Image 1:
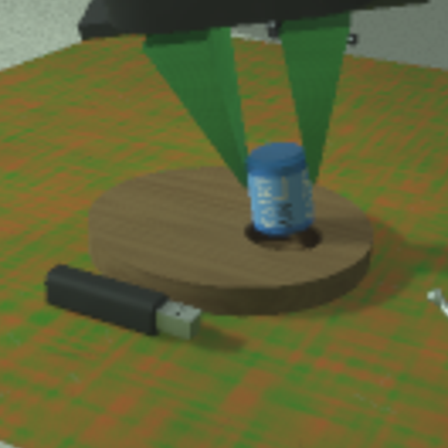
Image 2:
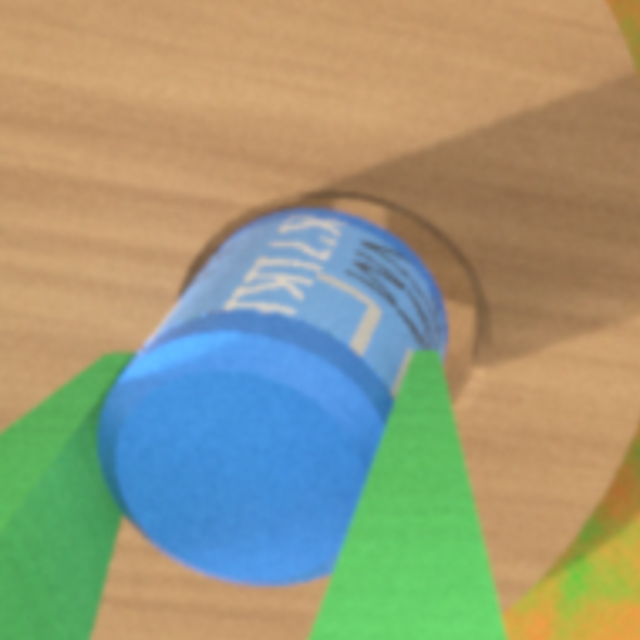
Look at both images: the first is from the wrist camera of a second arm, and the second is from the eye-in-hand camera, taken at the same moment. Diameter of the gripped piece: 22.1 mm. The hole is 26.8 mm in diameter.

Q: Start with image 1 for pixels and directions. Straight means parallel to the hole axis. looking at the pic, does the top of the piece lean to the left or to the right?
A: left
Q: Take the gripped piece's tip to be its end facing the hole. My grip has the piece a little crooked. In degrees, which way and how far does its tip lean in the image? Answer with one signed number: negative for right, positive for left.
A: -11°
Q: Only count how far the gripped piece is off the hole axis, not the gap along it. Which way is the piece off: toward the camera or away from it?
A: Away from the camera, 3.3 mm.
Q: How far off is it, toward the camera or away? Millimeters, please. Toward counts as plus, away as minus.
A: -3.3 mm
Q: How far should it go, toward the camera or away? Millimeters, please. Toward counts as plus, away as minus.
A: +3.3 mm
